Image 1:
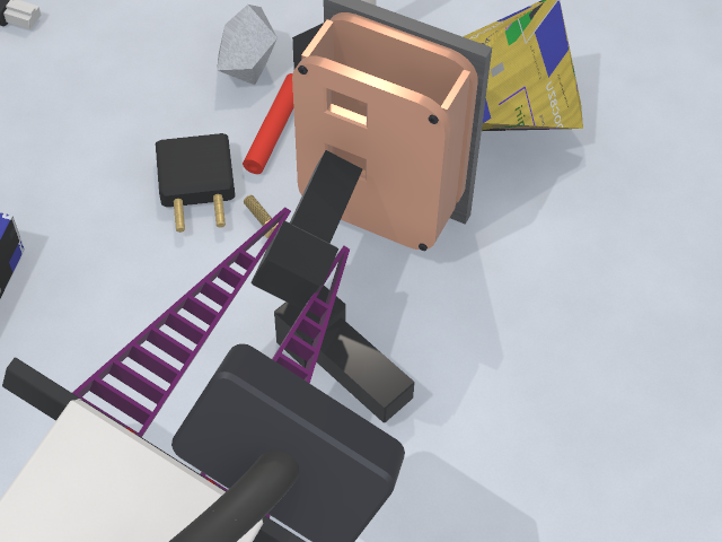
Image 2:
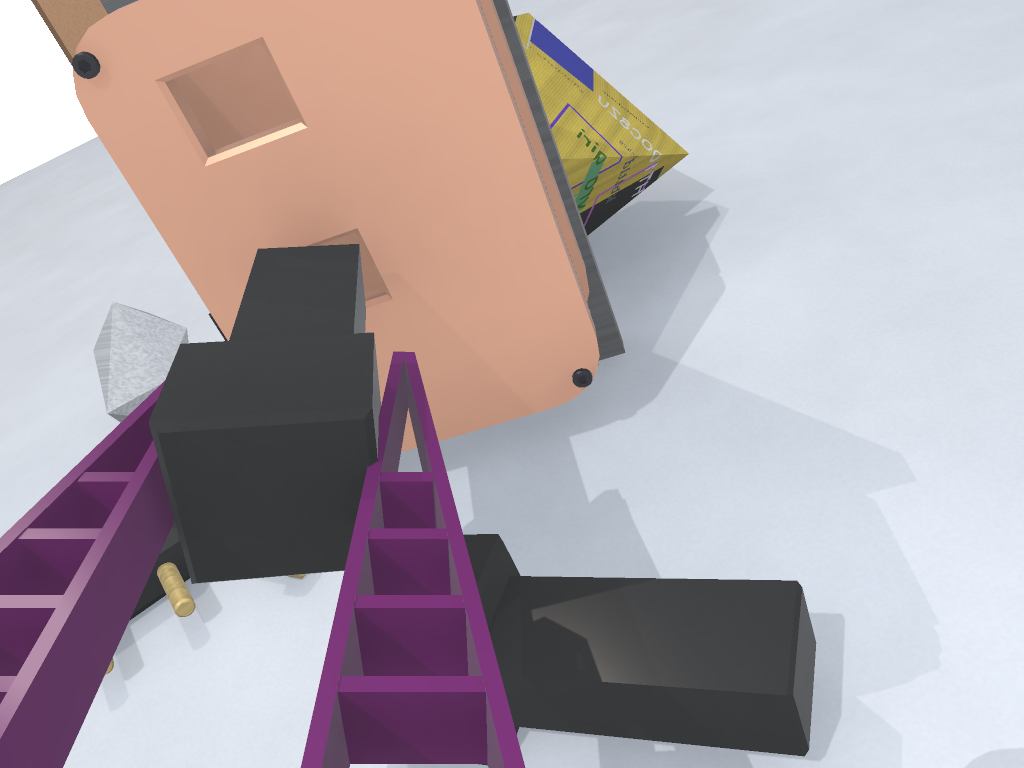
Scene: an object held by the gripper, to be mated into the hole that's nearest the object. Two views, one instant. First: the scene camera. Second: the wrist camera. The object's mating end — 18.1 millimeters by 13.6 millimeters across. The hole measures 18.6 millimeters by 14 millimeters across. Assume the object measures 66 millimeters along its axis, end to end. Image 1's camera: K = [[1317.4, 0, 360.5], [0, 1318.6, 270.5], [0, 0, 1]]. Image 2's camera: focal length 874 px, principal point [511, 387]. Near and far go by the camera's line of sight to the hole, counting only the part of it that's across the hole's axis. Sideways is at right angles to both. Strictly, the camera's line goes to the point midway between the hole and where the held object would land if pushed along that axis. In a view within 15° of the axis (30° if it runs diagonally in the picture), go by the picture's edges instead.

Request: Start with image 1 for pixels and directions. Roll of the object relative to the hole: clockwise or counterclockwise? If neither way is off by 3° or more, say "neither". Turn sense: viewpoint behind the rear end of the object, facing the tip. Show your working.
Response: Across its tip, its midline runs from [322, 157] to [357, 175]
Matched to the hole, that would run from [321, 161] to [358, 171]
So it's rolled about 20° clockwise
Final answer: Clockwise
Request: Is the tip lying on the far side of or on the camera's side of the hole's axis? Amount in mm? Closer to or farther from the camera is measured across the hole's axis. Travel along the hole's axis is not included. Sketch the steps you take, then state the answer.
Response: Image 1: tip at [339, 166], hole at [345, 162]
Image 2: tip at [313, 278], hole at [327, 281]
Let g be the gap along the axis, d the offset away from image 1's camera, and s the offset to the right in image 1
s ≈ -1.2 mm
In image 1 it looks 2.7 mm out along the axis: 0.83 g + 0.56 d = 2.7
In image 2 it looks 0.5 mm out along the axis: 0.49 g + 0.79 d - 0.36 s = 0.5
Solving: g = 5.5 mm, d = -3.3 mm
Final answer: Camera's side, 3.3 mm
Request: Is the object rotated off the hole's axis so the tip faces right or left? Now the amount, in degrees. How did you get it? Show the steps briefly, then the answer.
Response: Tip at [339, 166]
50 mm back along its center line: [299, 255]
If it were straight, that would be at [285, 250]
The difference has a component of 14.5 px right
At about 2.41 px/mm, that's 14.5 / 2.41 = 6.0 mm
Its rear end leans asin(6.0 / 50) = 7° that way, so its tip points left
Final answer: Left, 7°
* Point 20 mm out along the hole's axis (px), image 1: [324, 194]
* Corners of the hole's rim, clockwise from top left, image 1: [326, 145], [364, 160], [364, 180], [327, 165]
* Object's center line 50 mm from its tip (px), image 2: [288, 431]
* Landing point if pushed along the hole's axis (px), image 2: [319, 265]
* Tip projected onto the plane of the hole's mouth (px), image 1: [345, 157]
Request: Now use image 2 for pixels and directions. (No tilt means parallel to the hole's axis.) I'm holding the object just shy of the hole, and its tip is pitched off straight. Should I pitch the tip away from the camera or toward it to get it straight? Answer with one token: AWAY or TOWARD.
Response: TOWARD
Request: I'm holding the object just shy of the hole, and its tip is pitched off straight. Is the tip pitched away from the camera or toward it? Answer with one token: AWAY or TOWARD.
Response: AWAY
